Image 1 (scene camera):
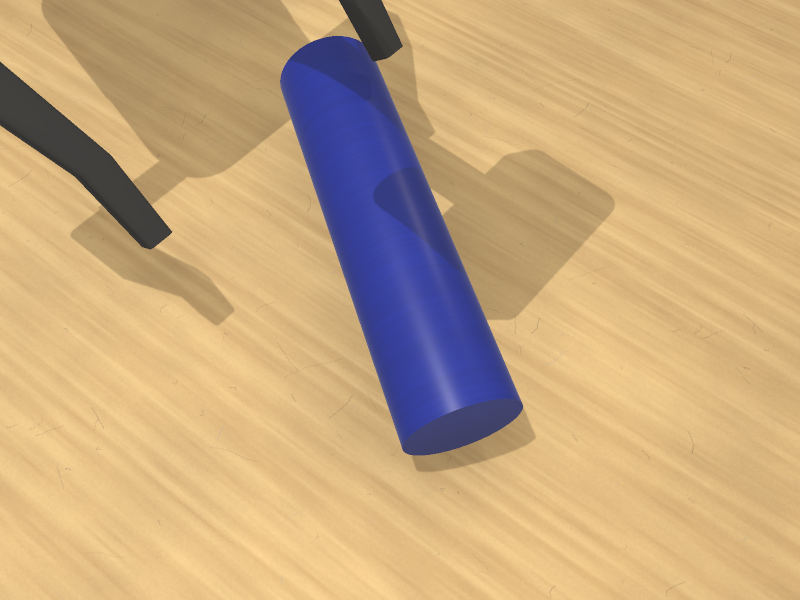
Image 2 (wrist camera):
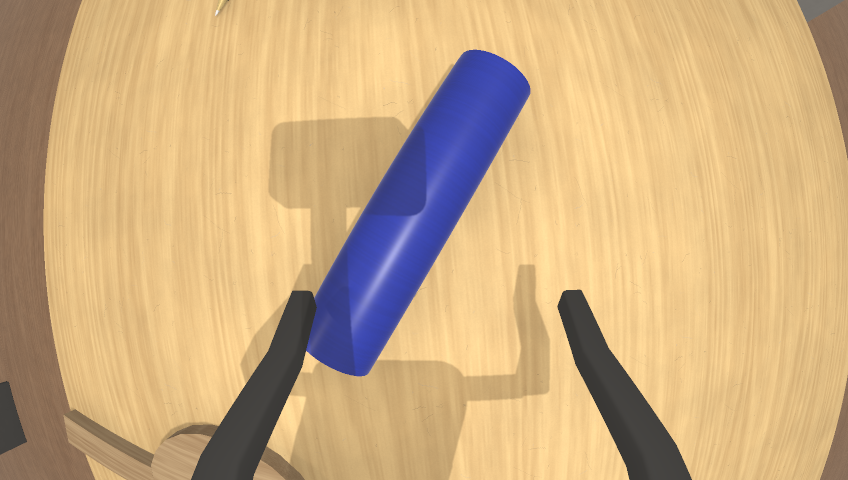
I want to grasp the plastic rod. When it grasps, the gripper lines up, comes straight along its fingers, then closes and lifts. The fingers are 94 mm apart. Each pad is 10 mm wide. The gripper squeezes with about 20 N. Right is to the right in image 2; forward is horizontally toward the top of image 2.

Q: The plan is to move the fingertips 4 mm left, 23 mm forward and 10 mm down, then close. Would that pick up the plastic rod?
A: No

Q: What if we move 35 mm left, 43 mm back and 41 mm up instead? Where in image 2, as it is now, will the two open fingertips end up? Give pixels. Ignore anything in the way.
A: (192, 437) and (485, 462)

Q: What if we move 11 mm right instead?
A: (344, 301) and (585, 298)

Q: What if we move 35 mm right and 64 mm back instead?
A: (407, 452) and (618, 433)

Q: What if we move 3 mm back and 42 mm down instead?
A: (338, 293) and (529, 293)

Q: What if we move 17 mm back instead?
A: (316, 343) and (557, 342)

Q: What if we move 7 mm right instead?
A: (332, 300) and (576, 298)
